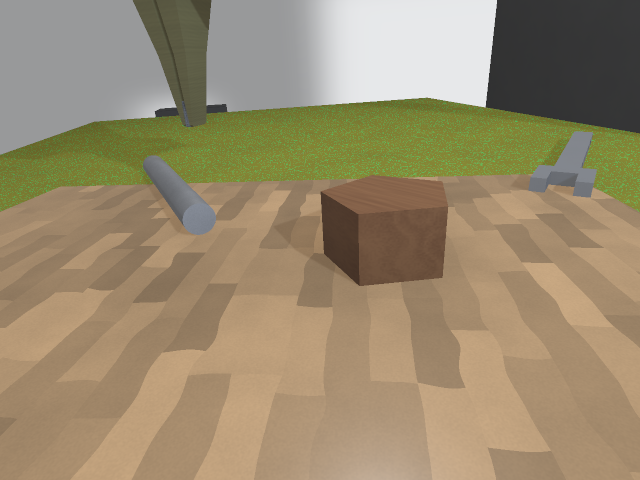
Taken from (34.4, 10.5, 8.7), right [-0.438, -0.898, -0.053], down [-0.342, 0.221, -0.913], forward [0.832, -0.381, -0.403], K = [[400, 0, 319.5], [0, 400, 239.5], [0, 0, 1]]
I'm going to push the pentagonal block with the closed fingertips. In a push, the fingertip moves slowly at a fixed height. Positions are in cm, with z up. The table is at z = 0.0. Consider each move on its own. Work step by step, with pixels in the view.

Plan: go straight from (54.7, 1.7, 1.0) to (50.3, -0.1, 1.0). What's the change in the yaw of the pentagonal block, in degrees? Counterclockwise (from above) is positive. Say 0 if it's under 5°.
Center of mass: (386, 225)
Path: (310, 208) to (379, 226)
Looking along the push, its line passes 1.0 cm left of the center of mass.
Pushing on the left turns it clockwise.
Answer: -10

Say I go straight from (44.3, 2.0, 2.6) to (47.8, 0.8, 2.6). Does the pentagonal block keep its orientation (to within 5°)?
Center of mass: (386, 225)
Path: (422, 248) to (393, 212)
The line of the push goes through the center of mass.
That leaves almost no lever to turn it.
Answer: Yes
